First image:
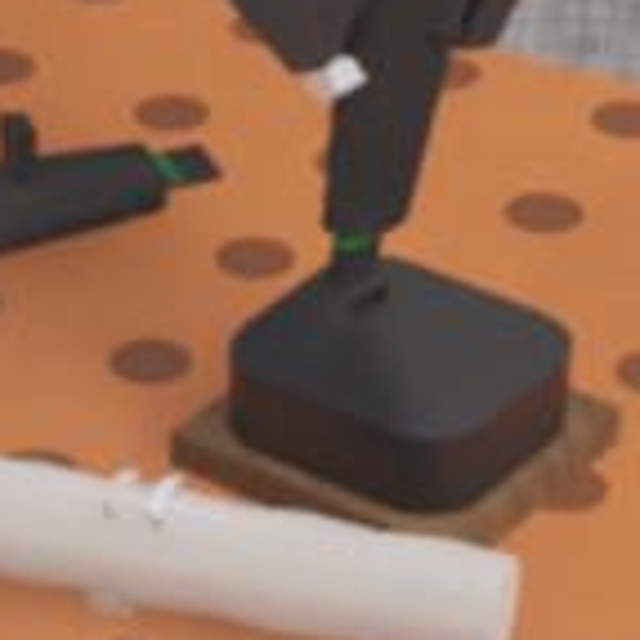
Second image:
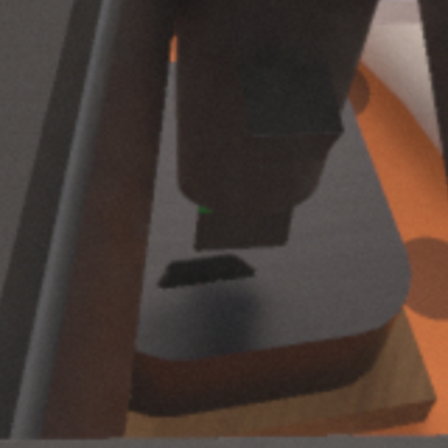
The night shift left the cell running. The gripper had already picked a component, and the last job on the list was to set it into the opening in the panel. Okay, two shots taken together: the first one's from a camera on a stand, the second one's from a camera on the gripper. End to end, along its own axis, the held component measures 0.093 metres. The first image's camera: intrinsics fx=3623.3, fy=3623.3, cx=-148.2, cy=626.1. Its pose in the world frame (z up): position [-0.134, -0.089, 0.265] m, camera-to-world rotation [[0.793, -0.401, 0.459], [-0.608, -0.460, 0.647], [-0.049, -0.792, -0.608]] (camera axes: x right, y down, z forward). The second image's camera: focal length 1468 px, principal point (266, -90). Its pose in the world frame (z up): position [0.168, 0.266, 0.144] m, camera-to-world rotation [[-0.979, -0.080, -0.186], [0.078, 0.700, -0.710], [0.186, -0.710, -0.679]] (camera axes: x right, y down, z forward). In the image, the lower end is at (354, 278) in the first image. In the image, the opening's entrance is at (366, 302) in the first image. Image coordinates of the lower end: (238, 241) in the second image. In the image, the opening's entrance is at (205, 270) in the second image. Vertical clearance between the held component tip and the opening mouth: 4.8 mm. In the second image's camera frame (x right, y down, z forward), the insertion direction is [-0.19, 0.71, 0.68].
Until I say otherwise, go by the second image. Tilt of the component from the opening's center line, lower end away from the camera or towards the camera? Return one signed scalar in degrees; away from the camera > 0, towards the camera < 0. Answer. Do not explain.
-4
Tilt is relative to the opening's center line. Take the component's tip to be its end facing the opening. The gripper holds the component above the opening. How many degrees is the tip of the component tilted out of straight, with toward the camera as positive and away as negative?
+4°
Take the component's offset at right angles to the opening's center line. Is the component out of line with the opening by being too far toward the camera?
No
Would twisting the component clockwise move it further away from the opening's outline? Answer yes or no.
Yes
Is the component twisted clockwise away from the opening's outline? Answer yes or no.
Yes
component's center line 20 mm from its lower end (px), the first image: (378, 141)
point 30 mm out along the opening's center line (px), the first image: (375, 92)
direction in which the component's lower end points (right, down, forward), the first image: [-0.06, 0.78, 0.63]
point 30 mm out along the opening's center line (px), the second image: (260, 81)
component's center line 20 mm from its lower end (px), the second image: (260, 101)
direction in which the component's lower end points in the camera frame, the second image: [-0.11, 0.77, 0.63]
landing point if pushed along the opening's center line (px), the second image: (230, 267)
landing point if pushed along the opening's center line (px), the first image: (353, 311)
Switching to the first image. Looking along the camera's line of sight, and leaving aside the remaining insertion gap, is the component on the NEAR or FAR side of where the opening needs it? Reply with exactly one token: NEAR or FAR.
NEAR
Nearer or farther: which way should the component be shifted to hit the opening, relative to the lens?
Farther
